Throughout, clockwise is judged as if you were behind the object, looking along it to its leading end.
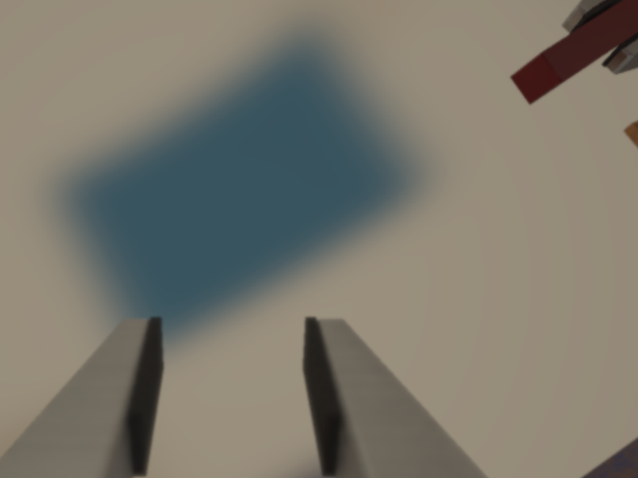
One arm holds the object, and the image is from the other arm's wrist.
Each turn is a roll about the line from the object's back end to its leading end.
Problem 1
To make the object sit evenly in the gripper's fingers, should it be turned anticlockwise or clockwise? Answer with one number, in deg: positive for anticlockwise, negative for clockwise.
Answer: -12
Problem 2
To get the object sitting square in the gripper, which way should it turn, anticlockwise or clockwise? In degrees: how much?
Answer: Clockwise, 12 degrees
